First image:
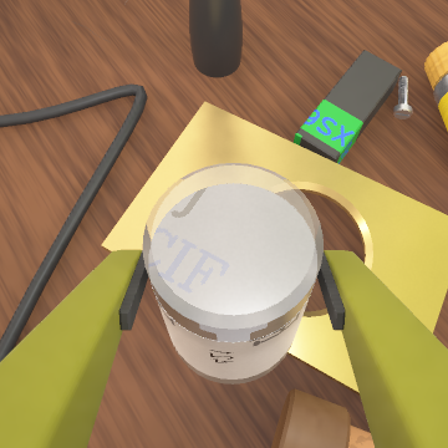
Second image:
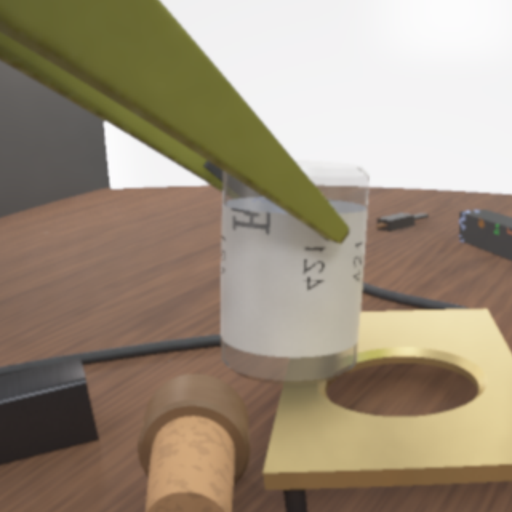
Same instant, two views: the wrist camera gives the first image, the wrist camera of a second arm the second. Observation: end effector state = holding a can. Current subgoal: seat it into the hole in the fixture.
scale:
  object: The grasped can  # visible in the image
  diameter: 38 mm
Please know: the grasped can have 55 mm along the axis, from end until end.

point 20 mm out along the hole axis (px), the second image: (401, 307)

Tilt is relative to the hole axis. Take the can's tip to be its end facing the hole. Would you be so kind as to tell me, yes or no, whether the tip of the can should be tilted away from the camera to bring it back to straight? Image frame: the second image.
Yes

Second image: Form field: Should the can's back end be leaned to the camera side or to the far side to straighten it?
The back end should be leaned 3° to the camera side.
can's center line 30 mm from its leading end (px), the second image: (292, 257)
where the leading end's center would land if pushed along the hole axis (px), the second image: (289, 369)
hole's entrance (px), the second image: (401, 378)
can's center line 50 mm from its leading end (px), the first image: (233, 243)
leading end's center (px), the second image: (289, 362)

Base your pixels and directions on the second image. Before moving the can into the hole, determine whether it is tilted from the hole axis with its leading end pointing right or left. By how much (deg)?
left, 6°
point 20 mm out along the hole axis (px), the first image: (311, 221)
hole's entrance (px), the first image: (303, 244)

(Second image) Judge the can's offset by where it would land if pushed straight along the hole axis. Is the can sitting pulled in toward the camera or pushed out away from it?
Pushed out away from the camera, 10.0 mm.

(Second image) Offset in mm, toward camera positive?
-10.0 mm

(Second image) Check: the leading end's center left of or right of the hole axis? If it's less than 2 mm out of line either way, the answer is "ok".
left

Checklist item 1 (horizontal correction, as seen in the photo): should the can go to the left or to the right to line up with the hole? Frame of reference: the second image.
Right
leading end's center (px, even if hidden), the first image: (233, 316)
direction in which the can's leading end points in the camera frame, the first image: [-0.03, 0.59, 0.81]
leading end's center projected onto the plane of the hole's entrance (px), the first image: (233, 317)

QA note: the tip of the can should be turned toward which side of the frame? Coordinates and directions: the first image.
Left

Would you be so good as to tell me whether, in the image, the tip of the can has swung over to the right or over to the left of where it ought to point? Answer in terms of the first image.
It has swung 2° over to the right.
